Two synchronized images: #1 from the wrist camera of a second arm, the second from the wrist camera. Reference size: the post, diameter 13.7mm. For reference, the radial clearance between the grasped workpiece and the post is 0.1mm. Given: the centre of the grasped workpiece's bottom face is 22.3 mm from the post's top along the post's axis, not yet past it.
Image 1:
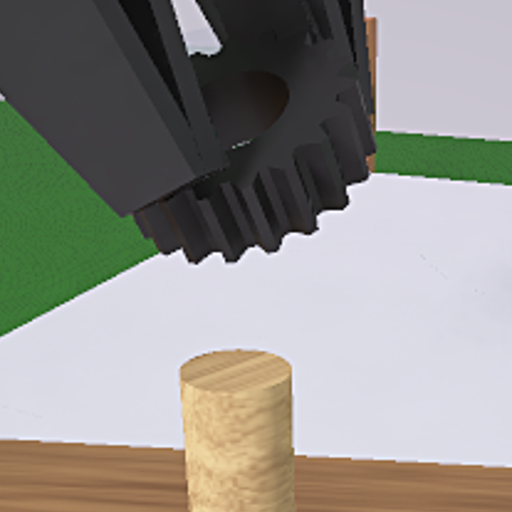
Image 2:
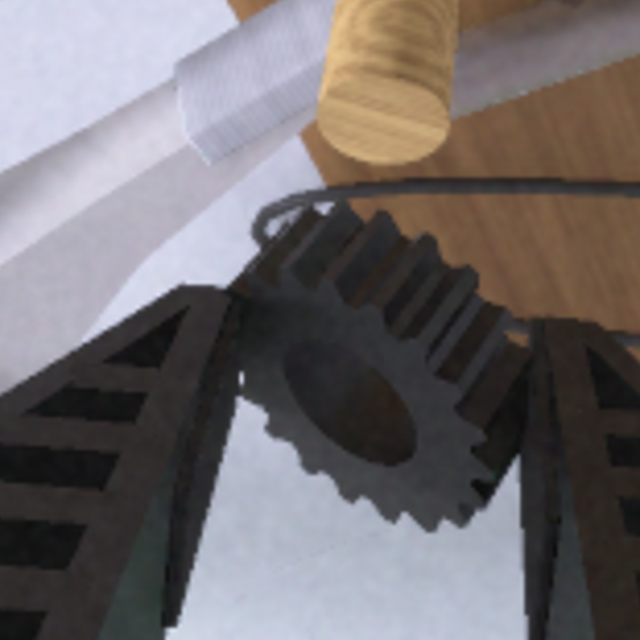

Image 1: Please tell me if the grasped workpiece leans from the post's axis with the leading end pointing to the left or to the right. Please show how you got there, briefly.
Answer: Leading end at [254, 175]
10 mm back along its center line: [222, 99]
If it were straight, that would be at [250, 81]
The difference has a component of 28.5 px to the left
At about 9.33 px/mm, that's 28.5 / 9.33 = 3.1 mm
Its tail end leans asin(3.1 / 10) = 18° that way, so its leading end points to the right
Answer: Right

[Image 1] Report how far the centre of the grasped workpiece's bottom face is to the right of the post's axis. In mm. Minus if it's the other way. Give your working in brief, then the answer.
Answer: Leading end at [254, 175], post at [235, 370]
Gap along the axis ≈ 22.3 mm
Pushed straight on, it lands at [261, 360]
Its miss has a component of 26.2 px to the right
Scale that way ≈ 8.18 px/mm
Offset = 26.2 / 8.18 = 3.2 mm
Answer: 3.2

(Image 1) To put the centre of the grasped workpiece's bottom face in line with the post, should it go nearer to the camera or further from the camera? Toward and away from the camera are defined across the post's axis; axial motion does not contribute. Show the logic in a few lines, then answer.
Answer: Image 1: leading end at [254, 175], post at [235, 370]
Image 2: leading end at [402, 330], post at [382, 120]
Let g be the gap along the axis, d the offset away from image 1's camera, and s the offset to the right in image 1
s ≈ 3.2 mm
In image 1 it looks 21.7 mm out along the axis: 0.93 g + 0.38 d = 21.7
In image 2 it looks 4.2 mm across the axis (right is positive): 0.82 d + 0.57 s = 4.2
Solving: g = 22.1 mm, d = 2.9 mm
Answer: Nearer

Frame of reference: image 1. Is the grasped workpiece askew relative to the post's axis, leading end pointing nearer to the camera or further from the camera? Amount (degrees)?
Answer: Further, 22°
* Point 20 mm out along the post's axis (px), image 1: [226, 203]
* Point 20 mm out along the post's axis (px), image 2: [360, 296]
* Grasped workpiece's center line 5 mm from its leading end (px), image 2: [371, 371]
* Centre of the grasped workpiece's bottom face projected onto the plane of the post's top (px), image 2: [421, 131]

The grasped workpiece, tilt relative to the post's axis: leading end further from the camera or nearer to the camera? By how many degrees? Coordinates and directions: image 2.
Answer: Further, 3°

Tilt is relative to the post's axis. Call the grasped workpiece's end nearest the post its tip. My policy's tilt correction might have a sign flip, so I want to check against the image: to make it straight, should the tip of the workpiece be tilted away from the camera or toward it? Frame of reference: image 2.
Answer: The tip should be tilted toward the camera.

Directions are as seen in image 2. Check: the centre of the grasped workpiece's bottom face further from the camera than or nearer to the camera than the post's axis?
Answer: Further

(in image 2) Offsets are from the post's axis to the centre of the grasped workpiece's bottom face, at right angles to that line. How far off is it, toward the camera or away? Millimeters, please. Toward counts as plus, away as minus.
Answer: -1.1 mm
